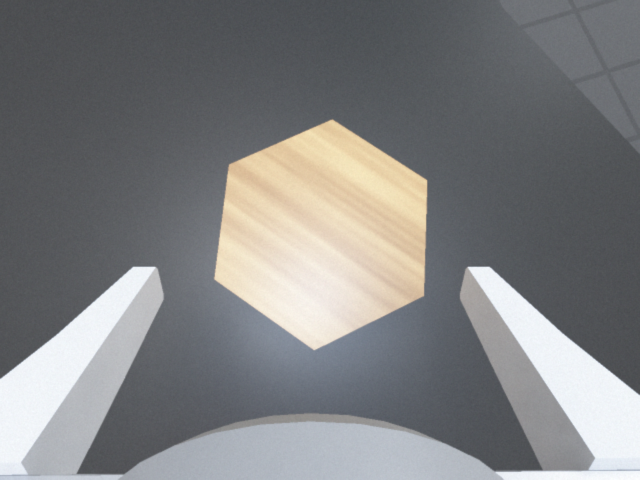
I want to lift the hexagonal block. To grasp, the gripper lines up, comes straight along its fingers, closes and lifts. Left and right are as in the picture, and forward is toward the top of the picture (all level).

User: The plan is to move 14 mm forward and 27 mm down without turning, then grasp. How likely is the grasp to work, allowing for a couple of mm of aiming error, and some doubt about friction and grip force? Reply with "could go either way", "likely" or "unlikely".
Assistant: likely
